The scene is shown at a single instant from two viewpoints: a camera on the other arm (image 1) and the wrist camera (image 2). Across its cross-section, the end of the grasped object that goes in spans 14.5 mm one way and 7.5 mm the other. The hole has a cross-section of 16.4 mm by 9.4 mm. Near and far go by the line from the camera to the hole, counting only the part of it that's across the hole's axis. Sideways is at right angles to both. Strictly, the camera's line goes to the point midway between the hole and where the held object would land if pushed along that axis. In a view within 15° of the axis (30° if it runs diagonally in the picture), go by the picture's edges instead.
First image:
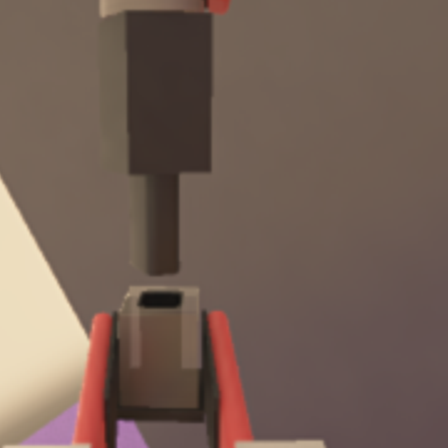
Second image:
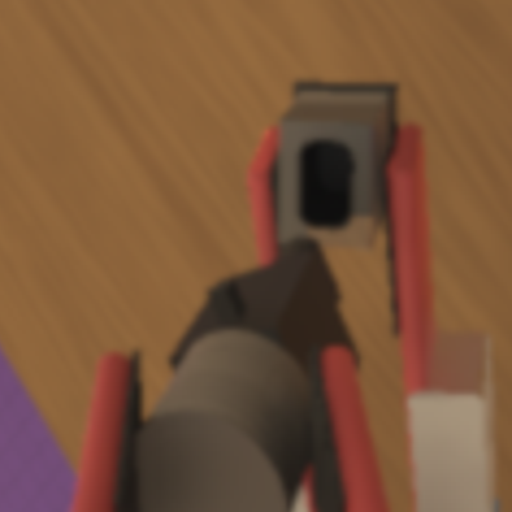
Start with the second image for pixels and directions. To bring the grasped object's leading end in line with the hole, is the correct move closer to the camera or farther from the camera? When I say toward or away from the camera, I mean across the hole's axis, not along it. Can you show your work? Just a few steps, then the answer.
The second image: tip at (312, 272), hole at (325, 185)
The first image: tip at (154, 268), hole at (161, 298)
Let g be the gap along the axis, d the offset away from the second image's camera, and s the offset to the right in the second image
s ≈ 5.0 mm
In the second image it looks 14.9 mm out along the axis: 0.35 g + 0.94 d - 0.03 s = 14.9
In the first image it looks 6.4 mm out along the axis: 0.97 g - 0.22 d - 0.12 s = 6.4
Solving: g = 10.0 mm, d = 12.3 mm
So: Closer

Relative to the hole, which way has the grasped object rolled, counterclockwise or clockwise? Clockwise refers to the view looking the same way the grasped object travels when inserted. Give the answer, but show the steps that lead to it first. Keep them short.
Across its tip, its midline runs from (297, 238) to (326, 305)
Matched to the hole, that would run from (312, 236) to (312, 307)
So it's rolled about 23° counterclockwise
So: Counterclockwise

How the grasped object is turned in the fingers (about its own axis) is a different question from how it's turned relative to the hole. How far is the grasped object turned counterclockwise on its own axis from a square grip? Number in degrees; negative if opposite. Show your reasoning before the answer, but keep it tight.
Across its tip, its midline runs from (297, 238) to (326, 305)
Square in the fingers, that would run from (312, 236) to (312, 307)
So it's rolled about 23° counterclockwise
So: 23
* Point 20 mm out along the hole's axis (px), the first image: (160, 214)
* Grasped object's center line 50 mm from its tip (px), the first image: (152, 25)
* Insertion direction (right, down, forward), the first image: [0.01, 0.98, 0.18]
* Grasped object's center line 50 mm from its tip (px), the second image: (250, 401)
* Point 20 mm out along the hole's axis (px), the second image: (305, 222)
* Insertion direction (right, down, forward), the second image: [0.29, -0.34, 0.90]
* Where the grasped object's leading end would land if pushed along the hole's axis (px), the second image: (321, 252)
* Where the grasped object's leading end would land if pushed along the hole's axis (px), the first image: (154, 314)
